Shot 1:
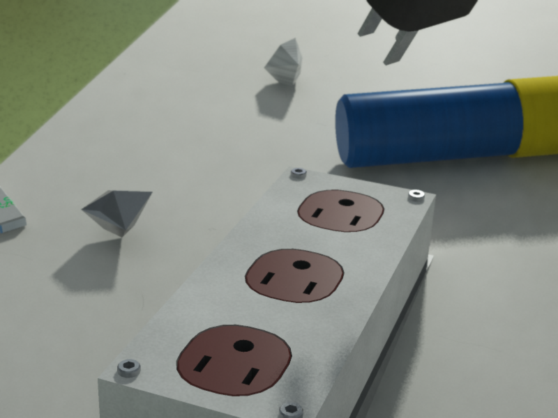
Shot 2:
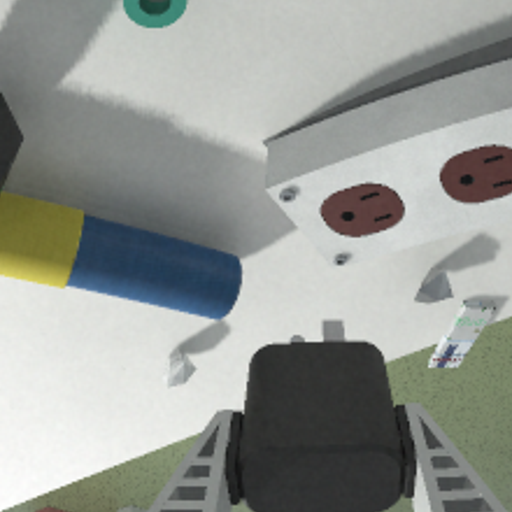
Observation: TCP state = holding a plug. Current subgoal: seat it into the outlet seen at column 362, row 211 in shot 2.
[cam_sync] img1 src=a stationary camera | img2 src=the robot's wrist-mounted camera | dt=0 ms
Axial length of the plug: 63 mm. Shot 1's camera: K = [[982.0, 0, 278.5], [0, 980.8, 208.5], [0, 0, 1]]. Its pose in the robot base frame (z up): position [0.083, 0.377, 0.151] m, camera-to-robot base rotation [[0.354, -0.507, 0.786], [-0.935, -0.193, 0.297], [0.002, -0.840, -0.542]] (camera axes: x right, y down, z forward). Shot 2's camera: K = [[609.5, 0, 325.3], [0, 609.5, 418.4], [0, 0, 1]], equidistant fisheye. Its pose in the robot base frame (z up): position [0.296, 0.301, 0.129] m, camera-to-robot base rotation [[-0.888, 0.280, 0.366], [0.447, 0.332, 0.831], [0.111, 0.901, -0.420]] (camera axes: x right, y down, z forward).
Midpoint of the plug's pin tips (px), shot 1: [388, 44]
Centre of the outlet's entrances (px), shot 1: [341, 210]
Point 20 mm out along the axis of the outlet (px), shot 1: [345, 153]
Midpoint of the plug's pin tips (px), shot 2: [316, 340]
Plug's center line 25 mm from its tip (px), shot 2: [317, 387]
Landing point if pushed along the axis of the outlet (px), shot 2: [314, 212]
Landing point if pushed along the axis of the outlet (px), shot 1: [374, 194]

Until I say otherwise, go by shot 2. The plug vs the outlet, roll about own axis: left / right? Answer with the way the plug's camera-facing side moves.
Right

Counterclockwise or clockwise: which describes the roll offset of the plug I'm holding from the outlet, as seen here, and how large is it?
Clockwise, 26°.

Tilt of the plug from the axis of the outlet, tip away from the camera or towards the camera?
Away

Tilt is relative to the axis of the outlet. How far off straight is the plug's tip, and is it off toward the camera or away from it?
29°, away from the camera

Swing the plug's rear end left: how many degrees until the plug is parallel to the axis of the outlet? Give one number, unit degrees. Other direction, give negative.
+2

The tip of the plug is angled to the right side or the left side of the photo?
It is angled to the left side.

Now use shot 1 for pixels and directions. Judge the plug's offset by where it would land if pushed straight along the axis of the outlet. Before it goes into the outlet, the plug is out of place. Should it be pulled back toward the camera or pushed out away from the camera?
Pulled back

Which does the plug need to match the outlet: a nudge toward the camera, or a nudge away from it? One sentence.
It needs a nudge toward the camera.
